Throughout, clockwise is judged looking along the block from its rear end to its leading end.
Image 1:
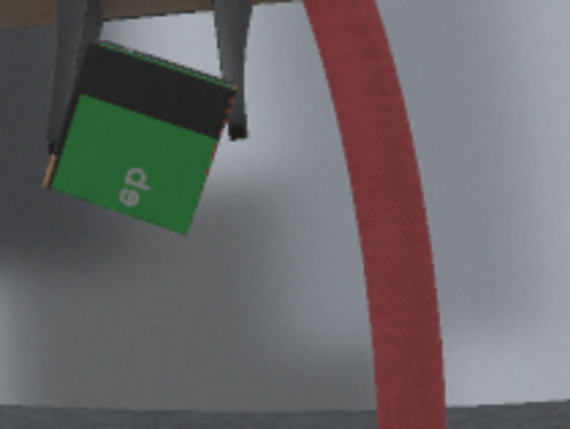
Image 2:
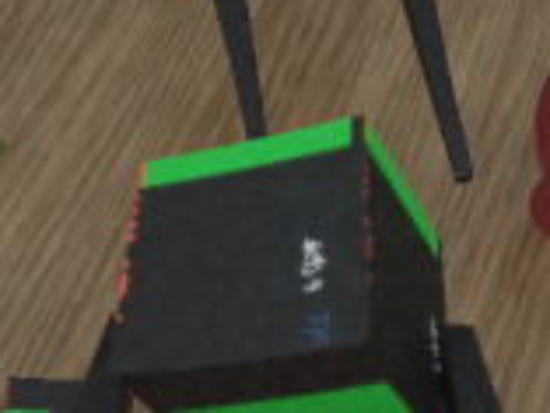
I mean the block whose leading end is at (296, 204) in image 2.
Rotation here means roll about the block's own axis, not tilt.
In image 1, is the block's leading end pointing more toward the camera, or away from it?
Toward
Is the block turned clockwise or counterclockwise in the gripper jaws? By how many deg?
24 deg counterclockwise
